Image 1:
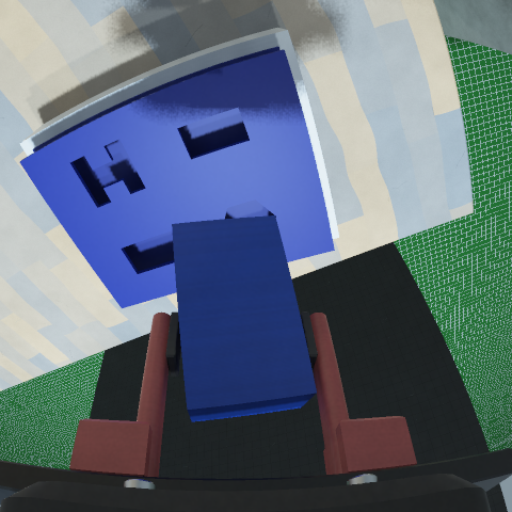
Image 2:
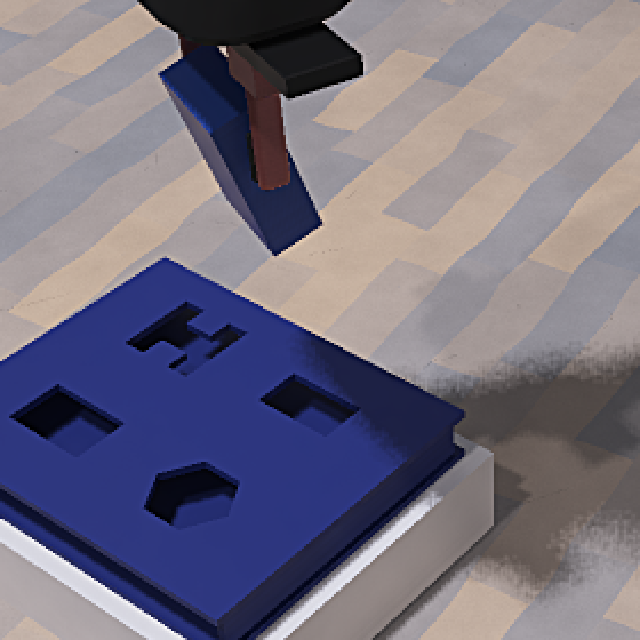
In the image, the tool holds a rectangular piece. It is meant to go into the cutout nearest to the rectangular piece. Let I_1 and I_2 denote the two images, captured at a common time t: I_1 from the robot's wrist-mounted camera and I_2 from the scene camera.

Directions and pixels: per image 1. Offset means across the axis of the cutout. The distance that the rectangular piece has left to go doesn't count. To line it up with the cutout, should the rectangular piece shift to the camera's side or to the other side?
the camera's side
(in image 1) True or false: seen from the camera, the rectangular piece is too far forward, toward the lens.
False
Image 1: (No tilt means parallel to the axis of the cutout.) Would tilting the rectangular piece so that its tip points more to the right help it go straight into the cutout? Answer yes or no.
yes
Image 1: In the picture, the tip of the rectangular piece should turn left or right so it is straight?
right
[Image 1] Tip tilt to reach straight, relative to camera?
19° away from the camera.
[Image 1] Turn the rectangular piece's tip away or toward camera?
away
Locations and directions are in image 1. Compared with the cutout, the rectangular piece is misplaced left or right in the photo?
Right
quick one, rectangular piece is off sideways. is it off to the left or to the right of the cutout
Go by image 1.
to the right
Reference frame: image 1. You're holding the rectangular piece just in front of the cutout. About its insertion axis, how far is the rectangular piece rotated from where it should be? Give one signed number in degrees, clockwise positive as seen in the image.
+20°
